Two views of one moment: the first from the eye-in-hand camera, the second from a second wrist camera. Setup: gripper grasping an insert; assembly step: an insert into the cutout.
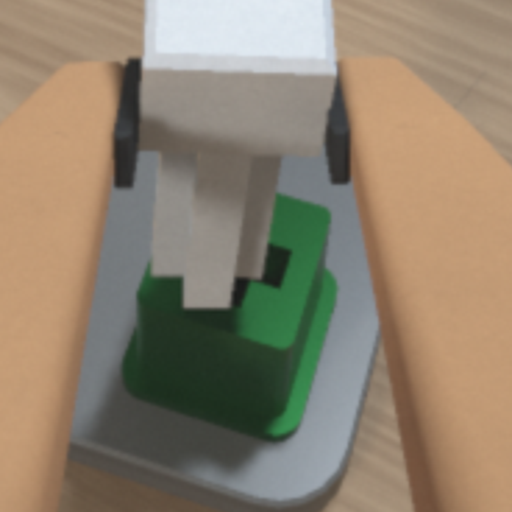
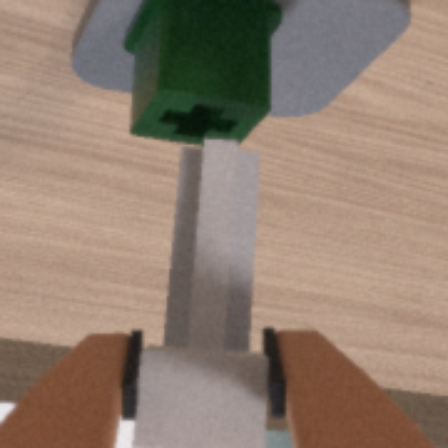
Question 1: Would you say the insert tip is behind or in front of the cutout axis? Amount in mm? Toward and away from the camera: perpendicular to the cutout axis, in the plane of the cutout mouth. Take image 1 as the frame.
in front, 5.1 mm

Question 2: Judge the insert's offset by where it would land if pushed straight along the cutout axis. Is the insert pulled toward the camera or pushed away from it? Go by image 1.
pulled

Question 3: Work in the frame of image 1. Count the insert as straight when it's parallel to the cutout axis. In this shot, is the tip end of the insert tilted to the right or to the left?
It's tilted to the left.

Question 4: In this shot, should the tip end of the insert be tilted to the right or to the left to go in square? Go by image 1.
It should be tilted to the right.

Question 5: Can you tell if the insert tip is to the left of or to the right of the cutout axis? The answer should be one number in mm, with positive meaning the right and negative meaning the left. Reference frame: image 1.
-3.4

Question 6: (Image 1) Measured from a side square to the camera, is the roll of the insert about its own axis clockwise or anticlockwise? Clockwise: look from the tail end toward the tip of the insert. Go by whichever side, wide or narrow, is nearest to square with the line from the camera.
anticlockwise

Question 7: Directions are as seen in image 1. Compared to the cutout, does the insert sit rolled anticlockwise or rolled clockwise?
anticlockwise

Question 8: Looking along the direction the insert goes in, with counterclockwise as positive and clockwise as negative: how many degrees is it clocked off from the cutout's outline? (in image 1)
18°
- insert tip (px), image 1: (206, 255)
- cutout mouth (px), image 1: (236, 254)
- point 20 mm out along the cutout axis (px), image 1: (241, 155)
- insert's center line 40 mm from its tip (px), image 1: (234, 32)
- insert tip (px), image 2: (220, 155)
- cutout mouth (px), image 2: (198, 121)
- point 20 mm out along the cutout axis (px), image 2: (195, 238)
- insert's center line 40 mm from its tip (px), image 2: (201, 418)
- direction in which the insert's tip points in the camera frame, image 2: [0.06, -0.89, 0.45]
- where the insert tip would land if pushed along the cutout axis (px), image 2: (221, 109)
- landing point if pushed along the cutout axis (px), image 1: (205, 293)

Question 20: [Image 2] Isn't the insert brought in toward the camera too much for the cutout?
Yes
